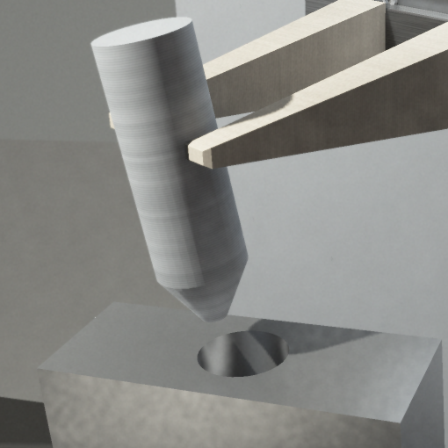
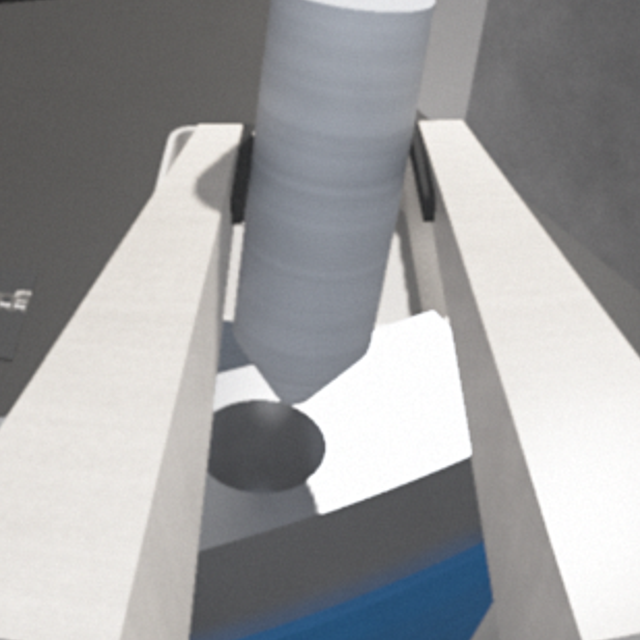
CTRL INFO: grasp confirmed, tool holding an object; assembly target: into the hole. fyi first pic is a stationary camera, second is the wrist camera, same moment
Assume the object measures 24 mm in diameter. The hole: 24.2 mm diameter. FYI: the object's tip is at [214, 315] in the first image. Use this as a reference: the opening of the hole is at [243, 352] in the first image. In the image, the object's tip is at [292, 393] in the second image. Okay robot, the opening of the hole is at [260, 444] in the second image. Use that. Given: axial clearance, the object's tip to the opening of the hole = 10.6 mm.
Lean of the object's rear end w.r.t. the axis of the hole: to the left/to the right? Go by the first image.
Left

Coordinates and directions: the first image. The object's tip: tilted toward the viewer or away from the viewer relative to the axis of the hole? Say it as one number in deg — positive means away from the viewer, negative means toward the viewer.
-1

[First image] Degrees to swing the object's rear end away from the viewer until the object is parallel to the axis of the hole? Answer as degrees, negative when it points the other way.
-1

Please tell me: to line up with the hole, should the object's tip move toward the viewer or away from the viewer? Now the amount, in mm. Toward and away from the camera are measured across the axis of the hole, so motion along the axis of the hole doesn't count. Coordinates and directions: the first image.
Toward, 2 mm

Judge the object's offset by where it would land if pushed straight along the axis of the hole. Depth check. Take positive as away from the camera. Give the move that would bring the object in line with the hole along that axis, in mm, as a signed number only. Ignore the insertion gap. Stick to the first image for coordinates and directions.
-2
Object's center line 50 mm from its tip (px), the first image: [168, 134]
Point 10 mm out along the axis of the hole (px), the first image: [239, 319]
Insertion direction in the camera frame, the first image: [0.10, 0.92, 0.38]
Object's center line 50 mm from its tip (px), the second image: [331, 146]
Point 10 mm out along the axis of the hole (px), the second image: [261, 408]
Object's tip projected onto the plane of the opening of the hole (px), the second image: [290, 431]
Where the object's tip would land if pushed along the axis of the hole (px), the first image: [219, 351]

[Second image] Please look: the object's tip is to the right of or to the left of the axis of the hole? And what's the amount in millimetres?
Right, 5 mm

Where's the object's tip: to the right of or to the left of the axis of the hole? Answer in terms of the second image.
Right

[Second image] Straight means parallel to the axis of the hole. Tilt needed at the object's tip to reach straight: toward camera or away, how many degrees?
Away, 5°

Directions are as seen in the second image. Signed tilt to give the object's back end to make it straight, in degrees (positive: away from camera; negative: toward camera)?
-5°
